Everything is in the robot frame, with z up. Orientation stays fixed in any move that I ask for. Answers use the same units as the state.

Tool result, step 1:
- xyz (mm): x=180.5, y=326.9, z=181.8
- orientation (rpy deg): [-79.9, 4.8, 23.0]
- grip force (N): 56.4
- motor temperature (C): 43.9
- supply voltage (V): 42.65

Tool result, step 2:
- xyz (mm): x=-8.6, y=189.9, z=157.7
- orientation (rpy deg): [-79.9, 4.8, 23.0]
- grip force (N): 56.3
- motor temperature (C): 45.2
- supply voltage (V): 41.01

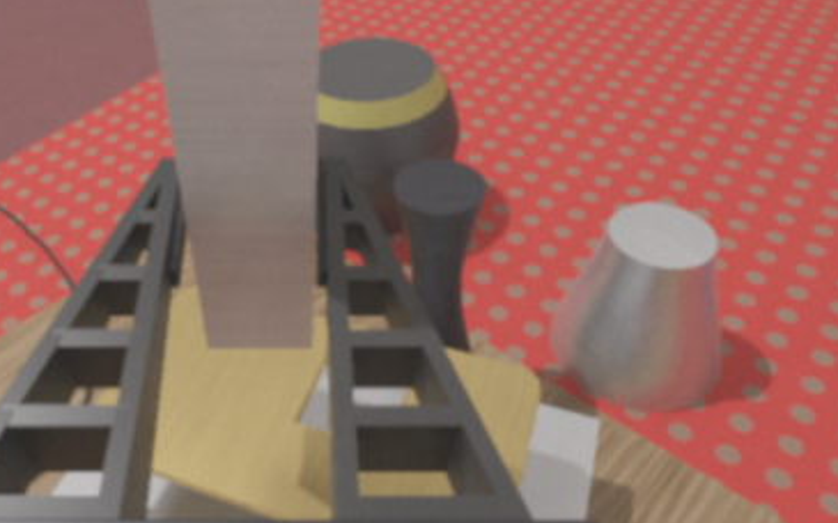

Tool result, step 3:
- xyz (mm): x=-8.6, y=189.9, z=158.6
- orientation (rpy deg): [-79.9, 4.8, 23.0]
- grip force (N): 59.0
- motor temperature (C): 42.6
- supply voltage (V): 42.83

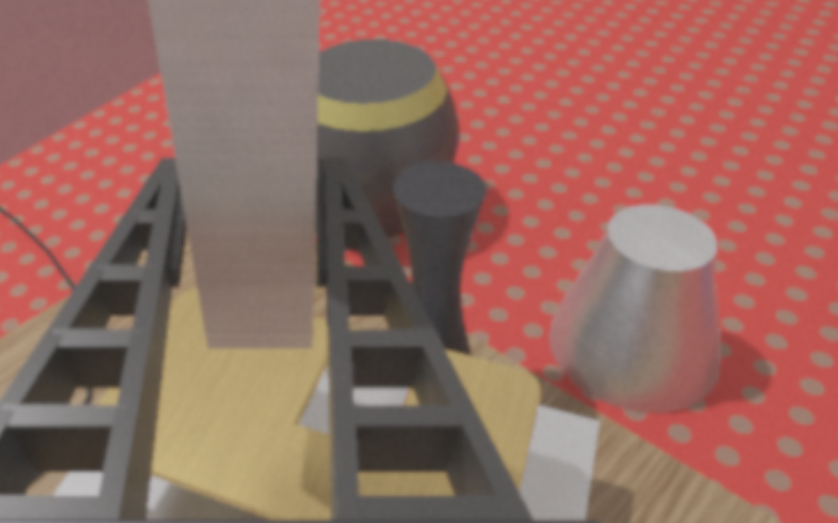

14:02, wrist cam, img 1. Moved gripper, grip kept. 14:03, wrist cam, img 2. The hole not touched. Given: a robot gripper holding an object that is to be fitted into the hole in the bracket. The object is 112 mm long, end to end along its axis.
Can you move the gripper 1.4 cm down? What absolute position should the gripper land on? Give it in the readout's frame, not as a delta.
x=-8.6, y=189.9, z=144.6
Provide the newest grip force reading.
59.0 N
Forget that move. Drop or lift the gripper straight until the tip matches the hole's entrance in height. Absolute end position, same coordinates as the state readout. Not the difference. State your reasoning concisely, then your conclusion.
Now at x=-8.6, y=189.9, z=158.6
Move by x=0.0, y=0.0, z=-44.2
x: -8.6 + 0.0 = -8.6
y: 189.9 + 0.0 = 189.9
z: 158.6 - 44.2 = 114.4
=> x=-8.6, y=189.9, z=114.4
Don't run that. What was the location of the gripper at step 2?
x=-8.6, y=189.9, z=157.7
